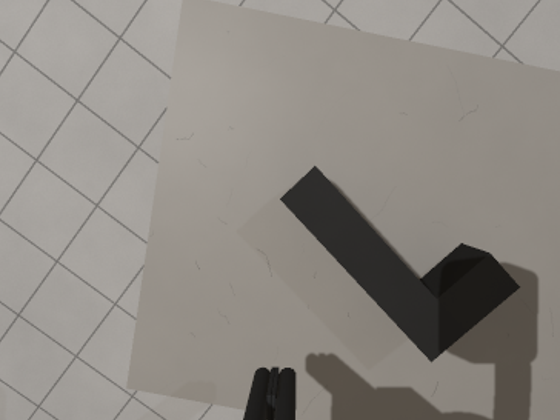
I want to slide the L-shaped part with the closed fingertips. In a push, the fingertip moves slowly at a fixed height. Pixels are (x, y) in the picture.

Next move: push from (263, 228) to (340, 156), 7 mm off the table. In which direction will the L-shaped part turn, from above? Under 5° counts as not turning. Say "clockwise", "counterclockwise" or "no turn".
clockwise
